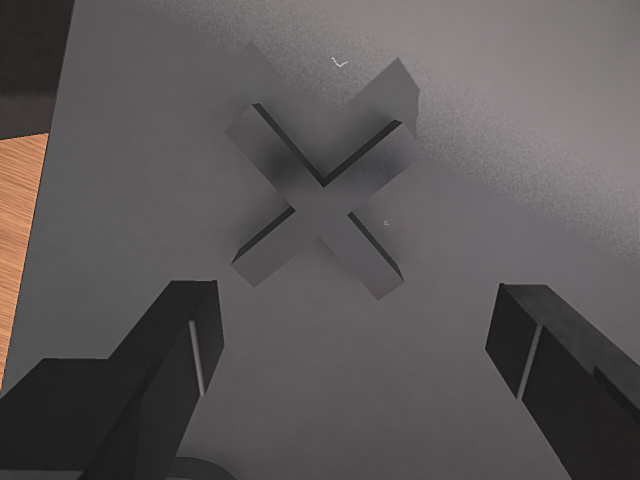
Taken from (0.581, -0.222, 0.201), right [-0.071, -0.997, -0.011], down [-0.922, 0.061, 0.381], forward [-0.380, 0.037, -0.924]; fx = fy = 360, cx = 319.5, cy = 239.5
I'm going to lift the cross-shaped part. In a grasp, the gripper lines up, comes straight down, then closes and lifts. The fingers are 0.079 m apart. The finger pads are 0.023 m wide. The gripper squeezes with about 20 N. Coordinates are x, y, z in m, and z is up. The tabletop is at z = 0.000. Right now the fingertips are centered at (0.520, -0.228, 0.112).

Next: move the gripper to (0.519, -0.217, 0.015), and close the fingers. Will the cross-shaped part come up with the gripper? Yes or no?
Yes
